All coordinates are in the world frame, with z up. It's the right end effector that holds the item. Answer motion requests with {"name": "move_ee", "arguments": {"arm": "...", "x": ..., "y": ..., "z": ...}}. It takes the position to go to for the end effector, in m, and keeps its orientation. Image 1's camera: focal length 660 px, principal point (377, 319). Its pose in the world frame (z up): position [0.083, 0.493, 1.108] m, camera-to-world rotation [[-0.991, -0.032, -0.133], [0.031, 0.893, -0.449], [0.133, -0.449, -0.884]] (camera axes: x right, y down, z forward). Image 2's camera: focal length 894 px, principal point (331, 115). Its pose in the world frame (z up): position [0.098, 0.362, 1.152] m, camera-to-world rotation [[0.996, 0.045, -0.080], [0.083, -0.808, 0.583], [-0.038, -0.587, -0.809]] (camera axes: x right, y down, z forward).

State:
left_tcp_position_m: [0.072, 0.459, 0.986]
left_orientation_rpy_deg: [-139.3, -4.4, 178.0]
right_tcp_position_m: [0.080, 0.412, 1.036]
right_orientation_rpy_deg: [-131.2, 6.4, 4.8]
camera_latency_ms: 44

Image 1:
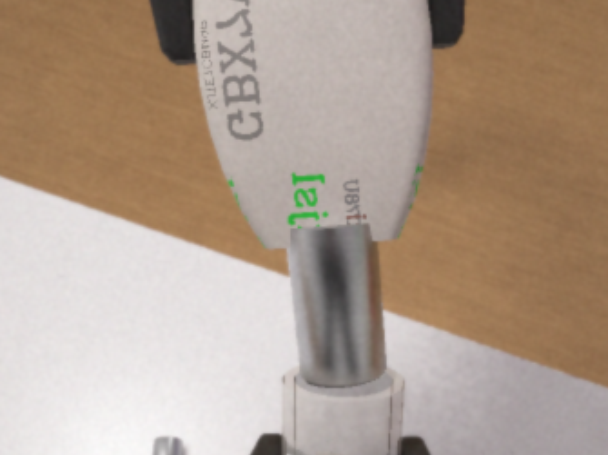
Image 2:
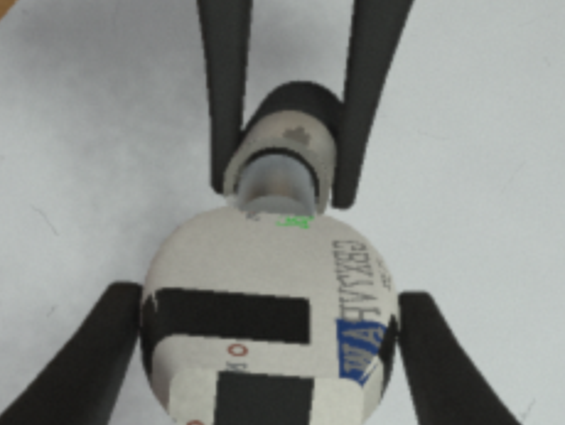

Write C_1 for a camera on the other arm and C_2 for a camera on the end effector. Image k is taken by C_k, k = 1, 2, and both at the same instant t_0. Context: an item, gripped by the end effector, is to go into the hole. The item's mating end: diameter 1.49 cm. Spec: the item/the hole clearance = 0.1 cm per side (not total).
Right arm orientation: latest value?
[-131.2, 6.4, 4.8]

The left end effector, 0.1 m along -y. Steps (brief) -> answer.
Now at [0.072, 0.459, 0.986]
Move by [0.000, -0.100, 0.000]
x: 0.072 + 0.000 = 0.072
y: 0.459 - 0.100 = 0.359
z: 0.986 + 0.000 = 0.986
So: {"name": "move_ee", "arguments": {"arm": "left", "x": 0.072, "y": 0.359, "z": 0.986}}

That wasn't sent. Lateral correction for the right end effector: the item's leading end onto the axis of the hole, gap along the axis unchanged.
{"name": "move_ee", "arguments": {"arm": "right", "x": 0.080, "y": 0.412, "z": 1.036}}
